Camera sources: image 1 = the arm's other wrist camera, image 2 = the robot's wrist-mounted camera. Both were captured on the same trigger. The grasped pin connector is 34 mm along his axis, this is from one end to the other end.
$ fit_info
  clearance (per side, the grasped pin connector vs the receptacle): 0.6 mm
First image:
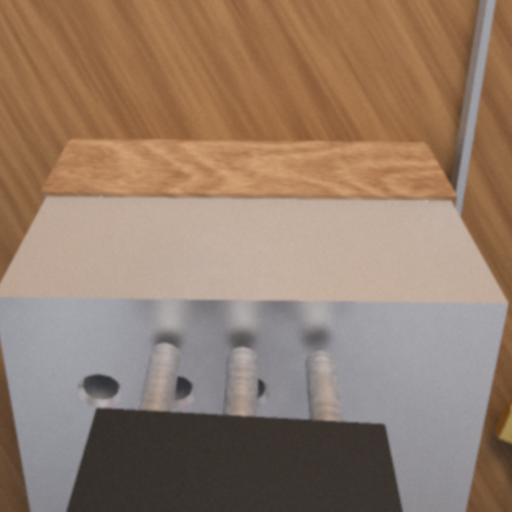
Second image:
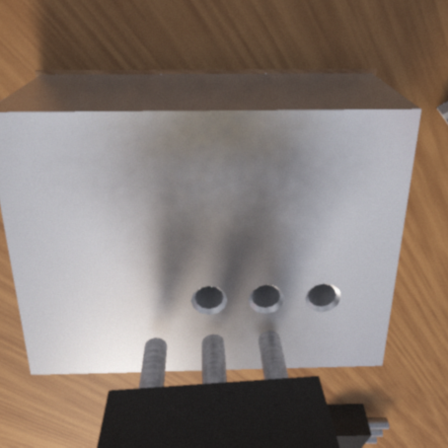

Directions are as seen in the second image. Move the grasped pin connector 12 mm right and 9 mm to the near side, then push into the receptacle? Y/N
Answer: No. Swing the grasped pin connector's back end 2 degrees left, pivoting on its leading end. Then make that move, and guide it straight in.
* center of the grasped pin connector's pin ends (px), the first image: (242, 358)
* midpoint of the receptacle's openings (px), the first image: (173, 392)
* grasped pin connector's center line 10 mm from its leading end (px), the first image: (239, 428)
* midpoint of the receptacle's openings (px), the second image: (266, 299)
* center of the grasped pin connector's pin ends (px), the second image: (213, 342)
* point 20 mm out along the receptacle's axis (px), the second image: (282, 405)
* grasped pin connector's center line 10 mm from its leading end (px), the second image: (215, 393)
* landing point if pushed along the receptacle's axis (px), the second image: (213, 335)
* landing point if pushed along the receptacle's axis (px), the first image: (242, 348)
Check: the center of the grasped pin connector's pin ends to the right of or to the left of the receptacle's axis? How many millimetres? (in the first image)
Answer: 11 mm right
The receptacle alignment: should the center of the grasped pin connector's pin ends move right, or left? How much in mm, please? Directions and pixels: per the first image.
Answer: 11 mm left
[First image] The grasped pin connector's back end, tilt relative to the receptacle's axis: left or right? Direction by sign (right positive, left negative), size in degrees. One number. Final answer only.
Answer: -2
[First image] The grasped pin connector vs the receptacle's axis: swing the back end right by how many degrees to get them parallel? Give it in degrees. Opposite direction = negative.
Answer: 2
